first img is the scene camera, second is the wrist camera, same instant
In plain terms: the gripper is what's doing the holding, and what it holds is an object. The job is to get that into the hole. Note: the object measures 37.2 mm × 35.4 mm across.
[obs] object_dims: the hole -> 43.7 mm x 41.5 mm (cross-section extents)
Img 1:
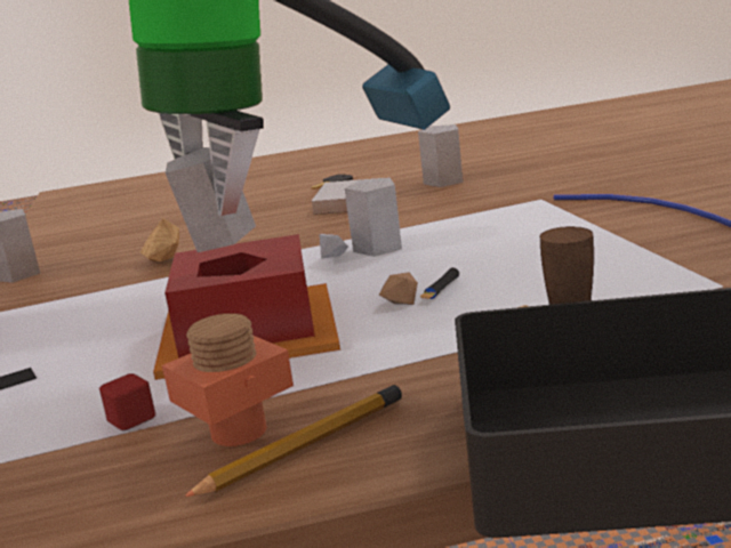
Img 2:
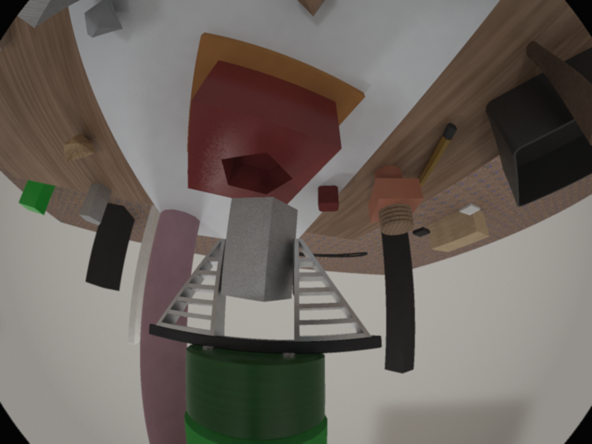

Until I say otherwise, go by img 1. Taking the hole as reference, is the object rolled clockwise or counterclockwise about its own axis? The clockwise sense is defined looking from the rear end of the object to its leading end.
Counterclockwise
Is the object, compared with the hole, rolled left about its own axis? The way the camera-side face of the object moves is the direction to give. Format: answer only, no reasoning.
No
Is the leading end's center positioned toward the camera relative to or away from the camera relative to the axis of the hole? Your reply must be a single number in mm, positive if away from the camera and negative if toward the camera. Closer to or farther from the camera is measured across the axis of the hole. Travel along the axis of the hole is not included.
-8
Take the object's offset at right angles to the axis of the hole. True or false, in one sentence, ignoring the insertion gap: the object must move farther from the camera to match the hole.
True, it must move farther from the camera.
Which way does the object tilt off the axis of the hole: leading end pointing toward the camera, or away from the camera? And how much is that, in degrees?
Away, 2 degrees
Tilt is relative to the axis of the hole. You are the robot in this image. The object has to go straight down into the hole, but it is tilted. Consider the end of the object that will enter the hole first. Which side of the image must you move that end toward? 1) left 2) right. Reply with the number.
1
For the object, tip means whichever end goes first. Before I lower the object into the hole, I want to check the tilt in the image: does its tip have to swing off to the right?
No
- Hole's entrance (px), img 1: (229, 264)
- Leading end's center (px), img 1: (223, 237)
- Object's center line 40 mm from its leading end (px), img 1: (198, 173)
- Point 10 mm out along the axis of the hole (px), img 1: (226, 249)
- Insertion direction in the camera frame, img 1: [0.12, 0.93, 0.34]
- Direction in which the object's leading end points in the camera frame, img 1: [0.29, 0.88, 0.39]
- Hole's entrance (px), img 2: (254, 175)
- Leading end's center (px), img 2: (263, 206)
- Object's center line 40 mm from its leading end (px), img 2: (256, 278)
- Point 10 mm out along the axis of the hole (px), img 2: (252, 189)
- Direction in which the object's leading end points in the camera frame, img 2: [0.07, -0.97, 0.22]
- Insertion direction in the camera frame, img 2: [0.04, -0.92, 0.39]
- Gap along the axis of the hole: 20 mm
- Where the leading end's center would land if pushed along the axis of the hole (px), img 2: (266, 178)
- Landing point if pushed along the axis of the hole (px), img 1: (229, 268)
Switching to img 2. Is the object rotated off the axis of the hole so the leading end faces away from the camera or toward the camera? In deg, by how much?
Toward, 10 degrees
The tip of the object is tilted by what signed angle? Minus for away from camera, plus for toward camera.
+10°
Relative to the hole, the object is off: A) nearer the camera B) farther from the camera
B
